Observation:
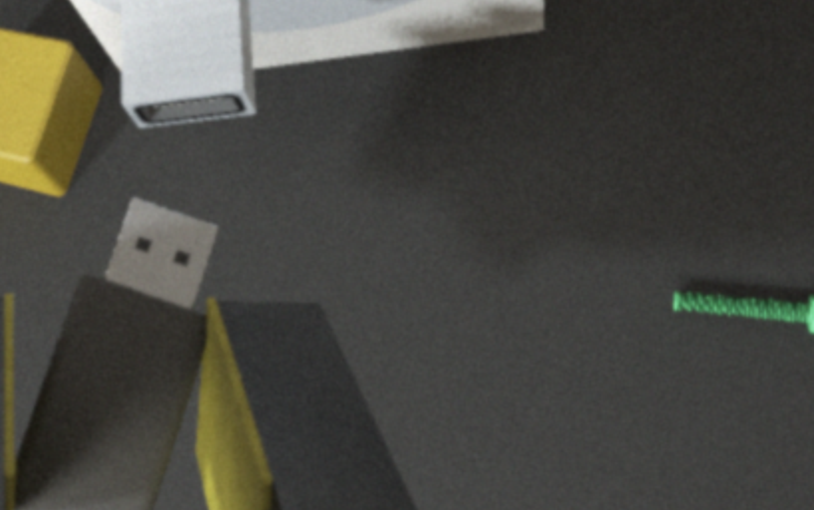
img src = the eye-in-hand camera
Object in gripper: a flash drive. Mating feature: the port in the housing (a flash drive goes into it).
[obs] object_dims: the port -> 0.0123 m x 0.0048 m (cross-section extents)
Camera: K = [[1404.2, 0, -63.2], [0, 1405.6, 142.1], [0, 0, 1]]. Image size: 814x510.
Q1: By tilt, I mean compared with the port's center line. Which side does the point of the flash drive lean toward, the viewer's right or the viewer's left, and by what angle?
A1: The viewer's right, 19.8°
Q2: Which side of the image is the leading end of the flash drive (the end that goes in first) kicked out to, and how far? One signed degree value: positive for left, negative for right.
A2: -19.8°
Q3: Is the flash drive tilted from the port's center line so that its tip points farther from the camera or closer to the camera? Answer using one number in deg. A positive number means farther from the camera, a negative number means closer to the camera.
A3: -3.6
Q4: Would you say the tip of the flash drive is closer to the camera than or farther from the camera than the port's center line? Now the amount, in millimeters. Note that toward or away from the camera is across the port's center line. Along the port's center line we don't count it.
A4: 3.3 mm farther
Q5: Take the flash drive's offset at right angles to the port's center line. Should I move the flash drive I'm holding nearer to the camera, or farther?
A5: I should move it nearer.
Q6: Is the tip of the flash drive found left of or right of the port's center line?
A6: left
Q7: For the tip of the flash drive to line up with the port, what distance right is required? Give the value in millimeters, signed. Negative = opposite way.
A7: 2.5
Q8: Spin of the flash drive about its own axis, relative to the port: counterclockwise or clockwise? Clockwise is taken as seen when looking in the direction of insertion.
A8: clockwise
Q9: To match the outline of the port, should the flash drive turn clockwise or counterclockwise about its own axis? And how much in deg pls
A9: 20.5° counterclockwise
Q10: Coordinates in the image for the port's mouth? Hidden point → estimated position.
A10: (189, 109)
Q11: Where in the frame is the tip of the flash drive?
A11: (174, 215)
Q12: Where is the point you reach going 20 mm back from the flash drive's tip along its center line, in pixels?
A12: (126, 355)
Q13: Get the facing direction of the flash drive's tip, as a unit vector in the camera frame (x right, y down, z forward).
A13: [0.35, -0.91, 0.23]
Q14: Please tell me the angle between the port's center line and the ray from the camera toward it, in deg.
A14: 67.5
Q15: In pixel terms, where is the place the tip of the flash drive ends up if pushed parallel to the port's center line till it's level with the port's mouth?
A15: (171, 119)
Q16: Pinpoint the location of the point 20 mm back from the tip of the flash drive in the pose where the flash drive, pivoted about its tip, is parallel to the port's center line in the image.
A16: (179, 362)
